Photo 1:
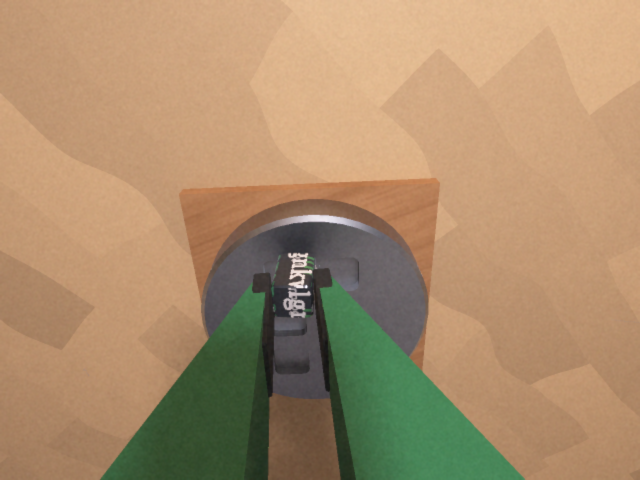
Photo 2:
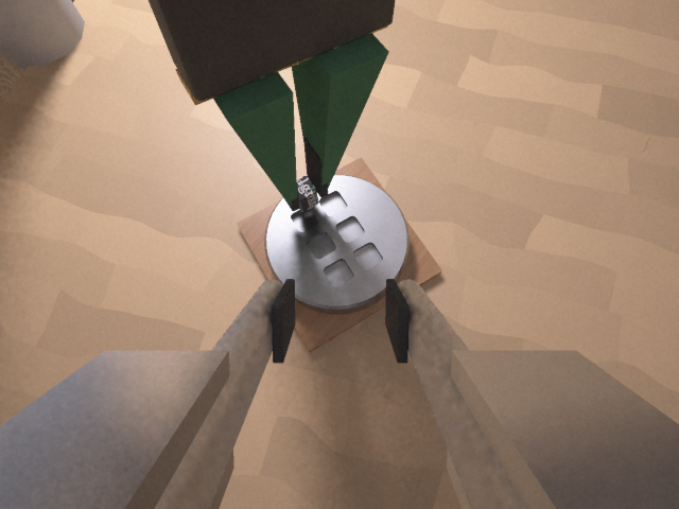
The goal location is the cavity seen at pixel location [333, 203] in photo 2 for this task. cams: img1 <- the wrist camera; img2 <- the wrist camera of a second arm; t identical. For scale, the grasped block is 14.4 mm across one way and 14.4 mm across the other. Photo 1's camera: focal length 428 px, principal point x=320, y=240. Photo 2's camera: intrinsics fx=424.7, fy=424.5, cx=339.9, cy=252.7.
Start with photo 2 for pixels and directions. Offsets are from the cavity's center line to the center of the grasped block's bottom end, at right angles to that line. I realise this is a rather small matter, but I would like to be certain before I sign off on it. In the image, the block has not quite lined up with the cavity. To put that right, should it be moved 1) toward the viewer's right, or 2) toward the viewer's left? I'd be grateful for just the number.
1
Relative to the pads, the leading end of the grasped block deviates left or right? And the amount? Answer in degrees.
right, 8°
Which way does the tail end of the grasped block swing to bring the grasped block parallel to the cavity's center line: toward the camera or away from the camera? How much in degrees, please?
away, 5°
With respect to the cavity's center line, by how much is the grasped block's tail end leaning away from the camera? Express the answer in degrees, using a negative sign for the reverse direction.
-5
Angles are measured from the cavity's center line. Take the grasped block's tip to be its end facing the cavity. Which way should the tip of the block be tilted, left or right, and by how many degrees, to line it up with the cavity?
Left, 2 degrees
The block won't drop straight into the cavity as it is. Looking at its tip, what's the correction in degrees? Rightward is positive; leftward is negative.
-2°
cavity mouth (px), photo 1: x=339, y=275
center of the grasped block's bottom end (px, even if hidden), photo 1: x=298, y=268
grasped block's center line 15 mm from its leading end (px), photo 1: x=293, y=292
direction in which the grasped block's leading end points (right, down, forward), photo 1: [0.06, -0.53, 0.85]
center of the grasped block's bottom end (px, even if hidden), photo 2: x=306, y=200
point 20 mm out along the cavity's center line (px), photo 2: x=332, y=190
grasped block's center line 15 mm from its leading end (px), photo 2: x=303, y=191
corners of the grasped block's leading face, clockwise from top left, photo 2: x=293, y=197, x=309, y=187, x=319, y=203, x=302, y=212
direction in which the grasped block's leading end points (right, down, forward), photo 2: [0.04, 0.24, 0.97]
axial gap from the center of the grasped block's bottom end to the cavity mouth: 7.4 mm
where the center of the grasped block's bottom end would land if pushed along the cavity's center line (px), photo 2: x=307, y=204
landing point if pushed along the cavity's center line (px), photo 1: x=298, y=258
